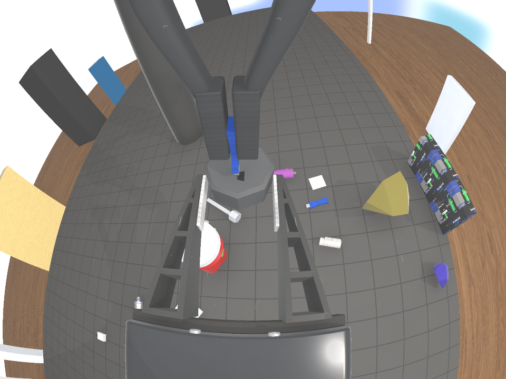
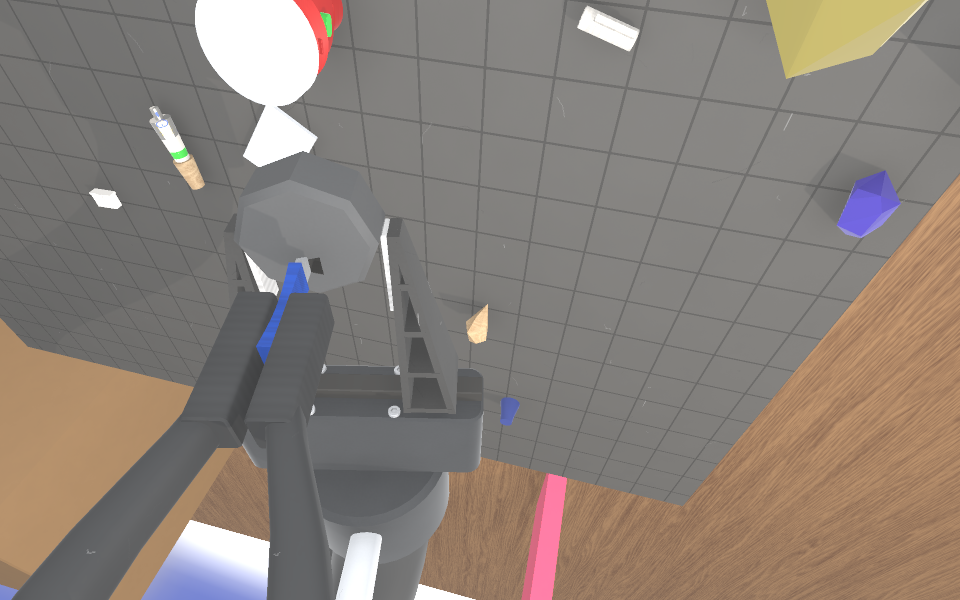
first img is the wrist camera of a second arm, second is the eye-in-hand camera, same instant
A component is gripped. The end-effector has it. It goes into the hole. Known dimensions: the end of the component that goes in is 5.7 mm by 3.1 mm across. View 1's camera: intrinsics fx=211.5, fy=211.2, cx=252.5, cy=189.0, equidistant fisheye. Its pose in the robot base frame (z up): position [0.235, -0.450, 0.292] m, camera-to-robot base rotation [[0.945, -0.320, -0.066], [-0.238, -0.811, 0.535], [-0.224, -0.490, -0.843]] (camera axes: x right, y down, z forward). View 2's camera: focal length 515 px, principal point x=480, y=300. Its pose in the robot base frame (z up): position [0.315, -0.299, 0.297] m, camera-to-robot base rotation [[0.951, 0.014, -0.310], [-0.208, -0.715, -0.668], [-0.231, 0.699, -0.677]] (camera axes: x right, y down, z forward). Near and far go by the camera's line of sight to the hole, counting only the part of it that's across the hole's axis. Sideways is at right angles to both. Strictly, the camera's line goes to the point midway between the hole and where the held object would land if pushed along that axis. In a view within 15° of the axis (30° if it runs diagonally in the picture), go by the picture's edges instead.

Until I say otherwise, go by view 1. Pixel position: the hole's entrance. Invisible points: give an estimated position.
x=240, y=175

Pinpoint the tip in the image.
x=236, y=171

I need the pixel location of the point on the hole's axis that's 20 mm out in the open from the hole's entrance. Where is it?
x=238, y=151

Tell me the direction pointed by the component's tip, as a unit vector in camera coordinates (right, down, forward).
[0.00, 0.51, 0.86]

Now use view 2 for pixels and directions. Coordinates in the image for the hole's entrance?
x=314, y=266

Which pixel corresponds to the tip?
x=303, y=263

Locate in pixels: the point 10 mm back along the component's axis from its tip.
x=294, y=288

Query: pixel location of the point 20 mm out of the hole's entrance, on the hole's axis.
x=297, y=317

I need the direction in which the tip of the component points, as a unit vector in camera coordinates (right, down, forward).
[0.00, -0.72, 0.69]

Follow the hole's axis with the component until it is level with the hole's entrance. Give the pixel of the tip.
x=304, y=260

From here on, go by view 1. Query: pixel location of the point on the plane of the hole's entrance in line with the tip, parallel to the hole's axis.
x=236, y=172

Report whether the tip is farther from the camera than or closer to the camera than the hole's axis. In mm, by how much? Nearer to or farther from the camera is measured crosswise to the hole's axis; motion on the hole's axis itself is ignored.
farther, 2.4 mm

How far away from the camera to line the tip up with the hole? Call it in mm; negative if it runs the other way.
-2.4

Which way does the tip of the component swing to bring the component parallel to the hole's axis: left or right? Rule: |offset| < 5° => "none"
none

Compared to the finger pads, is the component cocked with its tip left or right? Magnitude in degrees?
0.0°

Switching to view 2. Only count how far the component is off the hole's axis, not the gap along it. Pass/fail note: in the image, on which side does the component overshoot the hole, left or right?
Left

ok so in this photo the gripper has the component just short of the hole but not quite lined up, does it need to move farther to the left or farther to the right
farther to the right
